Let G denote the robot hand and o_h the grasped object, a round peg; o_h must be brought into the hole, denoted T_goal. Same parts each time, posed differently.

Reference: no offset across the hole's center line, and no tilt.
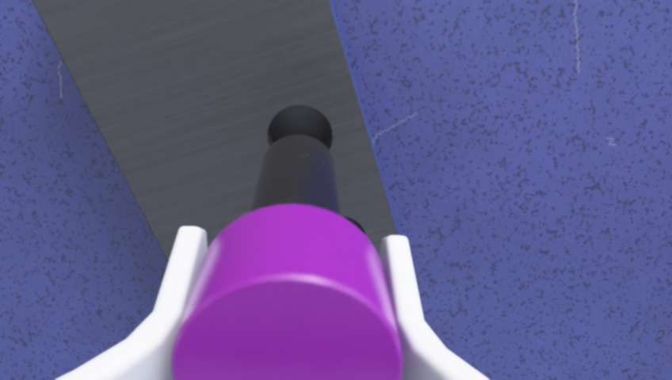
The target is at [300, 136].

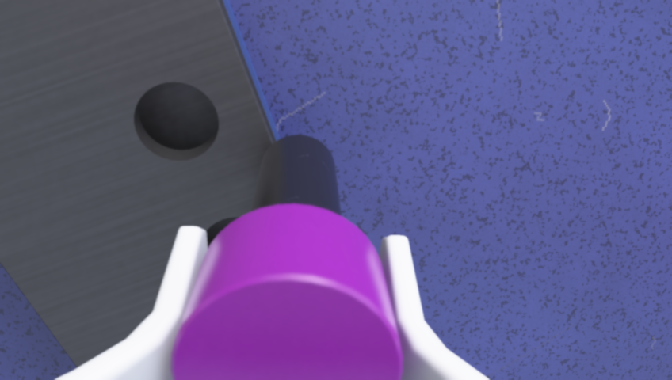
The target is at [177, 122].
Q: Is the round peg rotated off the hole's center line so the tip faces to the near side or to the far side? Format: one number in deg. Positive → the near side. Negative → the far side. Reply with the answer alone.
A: 0

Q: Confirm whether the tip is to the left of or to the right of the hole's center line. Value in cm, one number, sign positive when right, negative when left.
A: 2.72
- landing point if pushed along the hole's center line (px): [296, 164]
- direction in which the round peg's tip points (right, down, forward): [-0.05, -0.41, 0.91]

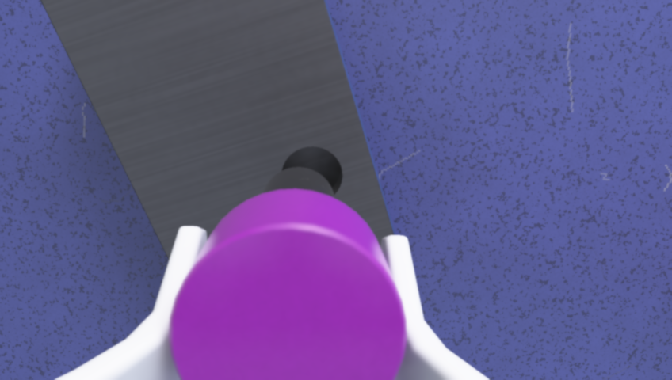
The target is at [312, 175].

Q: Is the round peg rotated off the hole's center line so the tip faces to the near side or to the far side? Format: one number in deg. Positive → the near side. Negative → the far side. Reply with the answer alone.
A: -9

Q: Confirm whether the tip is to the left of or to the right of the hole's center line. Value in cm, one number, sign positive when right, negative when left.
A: -0.36
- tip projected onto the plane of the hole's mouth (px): [300, 162]
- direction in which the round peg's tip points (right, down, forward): [-0.05, -0.22, 0.97]

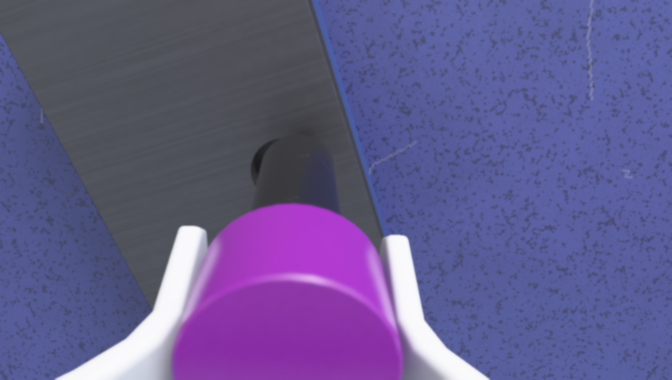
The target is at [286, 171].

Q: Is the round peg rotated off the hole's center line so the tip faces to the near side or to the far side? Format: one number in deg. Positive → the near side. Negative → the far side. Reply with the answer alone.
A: 0

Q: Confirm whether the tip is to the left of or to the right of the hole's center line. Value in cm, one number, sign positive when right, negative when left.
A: 0.30
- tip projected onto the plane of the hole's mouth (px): [300, 154]
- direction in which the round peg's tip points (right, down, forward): [-0.05, -0.41, 0.91]

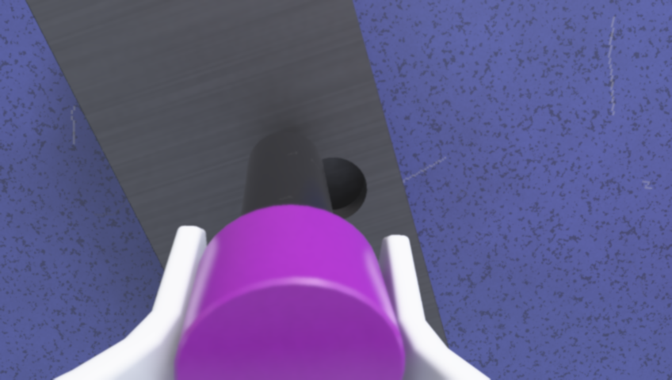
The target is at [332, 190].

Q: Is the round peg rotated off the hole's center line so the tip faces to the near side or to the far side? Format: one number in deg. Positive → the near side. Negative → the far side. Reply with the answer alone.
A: 3

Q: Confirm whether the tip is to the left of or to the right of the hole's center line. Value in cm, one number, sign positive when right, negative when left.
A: -1.17
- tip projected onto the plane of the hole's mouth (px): [286, 152]
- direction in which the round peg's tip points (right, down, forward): [-0.10, -0.42, 0.90]

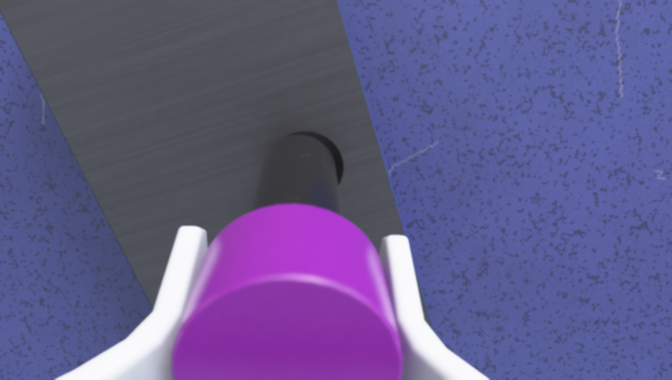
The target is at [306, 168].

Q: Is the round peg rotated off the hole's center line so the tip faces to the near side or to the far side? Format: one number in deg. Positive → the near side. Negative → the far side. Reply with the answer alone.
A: 3

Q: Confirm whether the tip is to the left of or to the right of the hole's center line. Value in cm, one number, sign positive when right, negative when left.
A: -0.18
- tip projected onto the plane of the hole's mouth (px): [298, 166]
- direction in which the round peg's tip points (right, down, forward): [-0.05, -0.41, 0.91]

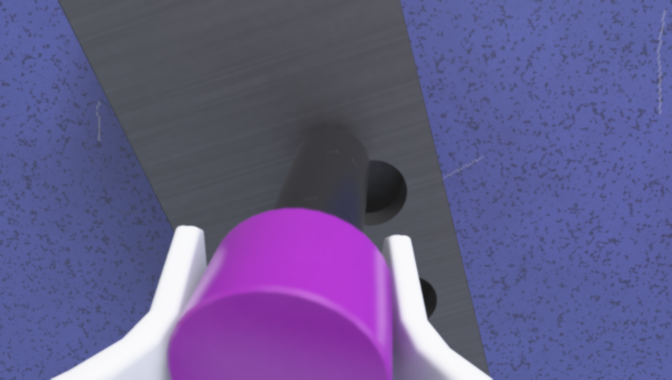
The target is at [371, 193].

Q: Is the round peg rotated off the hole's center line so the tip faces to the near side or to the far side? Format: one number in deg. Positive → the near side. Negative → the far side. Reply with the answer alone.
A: 1

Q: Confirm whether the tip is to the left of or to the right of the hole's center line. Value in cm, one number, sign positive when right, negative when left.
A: -0.82
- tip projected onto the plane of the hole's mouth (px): [331, 155]
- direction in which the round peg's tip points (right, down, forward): [0.09, -0.45, 0.89]

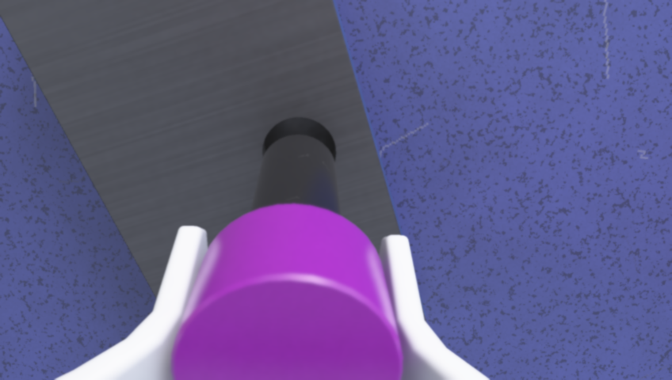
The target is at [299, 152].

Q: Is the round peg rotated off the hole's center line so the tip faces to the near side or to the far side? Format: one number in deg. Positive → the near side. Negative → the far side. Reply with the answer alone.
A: 0

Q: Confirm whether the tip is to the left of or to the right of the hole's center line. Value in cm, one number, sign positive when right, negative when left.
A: 0.00
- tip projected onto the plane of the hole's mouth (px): [298, 159]
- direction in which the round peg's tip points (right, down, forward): [-0.05, -0.41, 0.91]
